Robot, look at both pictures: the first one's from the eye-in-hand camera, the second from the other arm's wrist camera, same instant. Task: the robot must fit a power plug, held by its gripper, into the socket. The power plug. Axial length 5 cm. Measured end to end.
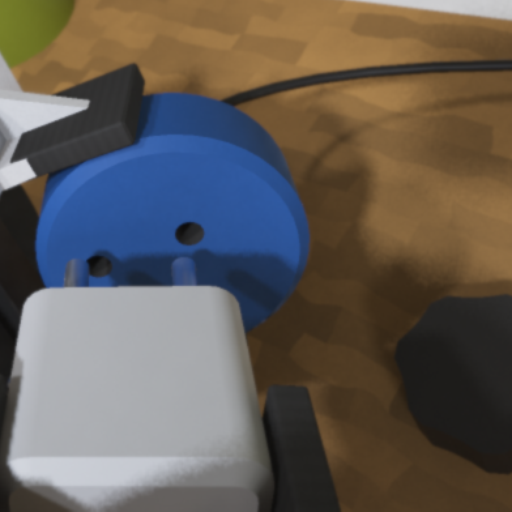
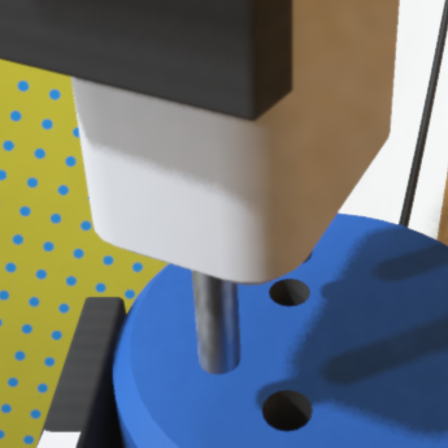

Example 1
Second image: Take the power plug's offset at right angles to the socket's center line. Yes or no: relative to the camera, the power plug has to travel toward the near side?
No
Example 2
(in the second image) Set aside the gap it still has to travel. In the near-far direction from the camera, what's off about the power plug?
It's too near the camera.
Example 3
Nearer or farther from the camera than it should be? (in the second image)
nearer
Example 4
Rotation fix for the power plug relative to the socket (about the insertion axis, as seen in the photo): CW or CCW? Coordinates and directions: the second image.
CCW
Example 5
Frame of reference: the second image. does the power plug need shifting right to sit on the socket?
yes
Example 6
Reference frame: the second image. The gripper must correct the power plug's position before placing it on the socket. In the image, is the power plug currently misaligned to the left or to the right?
To the left
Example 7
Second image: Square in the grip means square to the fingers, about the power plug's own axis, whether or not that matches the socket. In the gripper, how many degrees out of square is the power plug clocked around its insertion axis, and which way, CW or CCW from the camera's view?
3° CCW
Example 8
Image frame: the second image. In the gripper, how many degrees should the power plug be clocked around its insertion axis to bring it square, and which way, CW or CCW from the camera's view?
3° CW
